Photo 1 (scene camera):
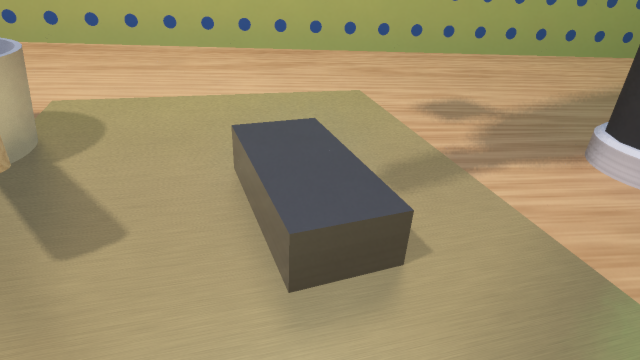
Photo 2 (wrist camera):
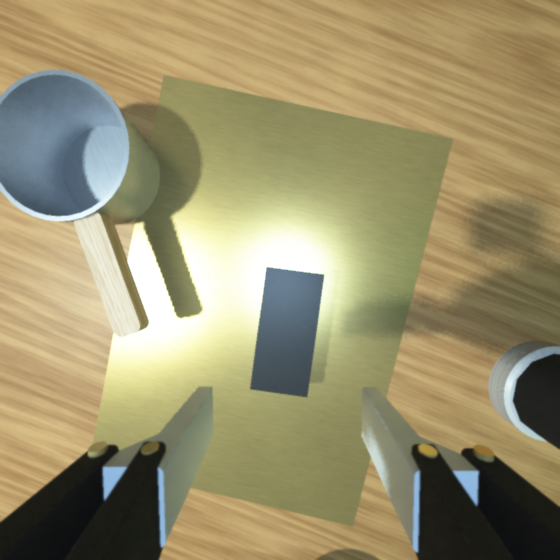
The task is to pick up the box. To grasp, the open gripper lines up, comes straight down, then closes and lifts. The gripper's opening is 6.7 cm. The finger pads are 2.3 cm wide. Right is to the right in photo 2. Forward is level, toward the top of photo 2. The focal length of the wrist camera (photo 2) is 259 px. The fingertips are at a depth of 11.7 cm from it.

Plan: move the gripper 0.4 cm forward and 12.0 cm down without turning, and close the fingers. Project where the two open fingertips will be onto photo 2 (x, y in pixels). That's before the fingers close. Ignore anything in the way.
[250, 333] and [323, 333]

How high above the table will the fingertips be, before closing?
2.2 cm

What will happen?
It's held firmly, and lifts cleanly.

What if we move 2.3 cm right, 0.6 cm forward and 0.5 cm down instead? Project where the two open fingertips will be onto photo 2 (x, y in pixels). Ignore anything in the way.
[264, 394] and [408, 394]

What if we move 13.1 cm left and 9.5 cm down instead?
[88, 345] and [168, 345]

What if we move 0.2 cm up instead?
[212, 413] and [362, 414]

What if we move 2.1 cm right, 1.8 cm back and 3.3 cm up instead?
[248, 523] and [456, 527]

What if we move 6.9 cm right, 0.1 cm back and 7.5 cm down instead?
[335, 357] and [427, 357]

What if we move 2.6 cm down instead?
[226, 385] and [348, 385]

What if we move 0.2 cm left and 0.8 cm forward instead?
[208, 394] and [358, 394]

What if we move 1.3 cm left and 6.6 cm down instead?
[220, 359] and [315, 359]
